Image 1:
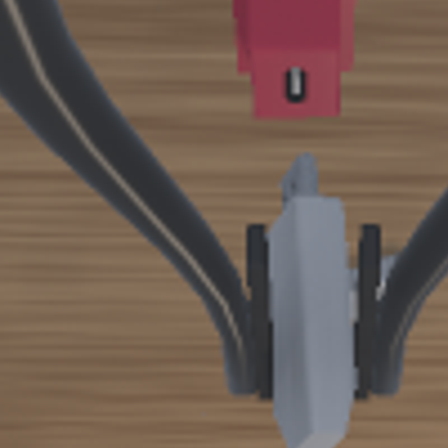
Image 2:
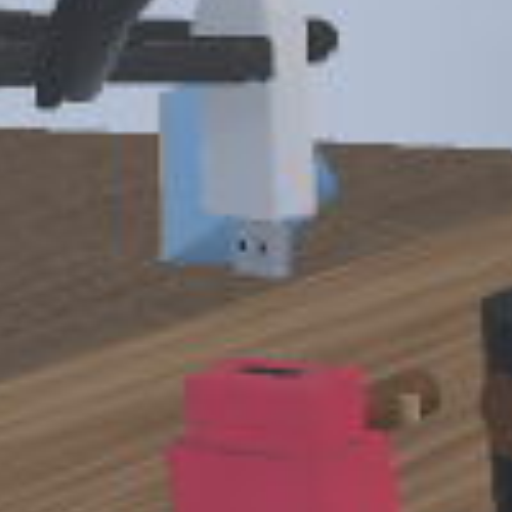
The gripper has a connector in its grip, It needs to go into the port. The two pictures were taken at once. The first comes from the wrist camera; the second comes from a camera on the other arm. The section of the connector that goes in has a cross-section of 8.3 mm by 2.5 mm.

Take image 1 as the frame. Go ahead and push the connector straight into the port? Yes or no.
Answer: No. Swing the connector's back end 2 degrees left, pivoting on its tip. Roll it 19 degrees counterclockwise, as seen from its back end. Then push it straight in.
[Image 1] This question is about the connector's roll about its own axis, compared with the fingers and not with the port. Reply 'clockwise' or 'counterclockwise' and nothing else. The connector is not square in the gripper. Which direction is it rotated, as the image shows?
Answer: clockwise
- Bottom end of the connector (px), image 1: (298, 168)
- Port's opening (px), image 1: (296, 85)
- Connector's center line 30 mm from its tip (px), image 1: (314, 398)
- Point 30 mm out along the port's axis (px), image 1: (302, 307)
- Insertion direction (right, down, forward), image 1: [-0.03, -0.93, 0.37]
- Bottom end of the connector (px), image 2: (262, 273)
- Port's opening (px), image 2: (270, 371)
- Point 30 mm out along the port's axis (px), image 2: (250, 115)
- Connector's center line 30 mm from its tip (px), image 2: (247, 15)
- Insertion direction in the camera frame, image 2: [0.10, 0.99, 0.10]
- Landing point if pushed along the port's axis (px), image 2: (270, 371)
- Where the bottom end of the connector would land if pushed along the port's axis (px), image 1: (295, 85)
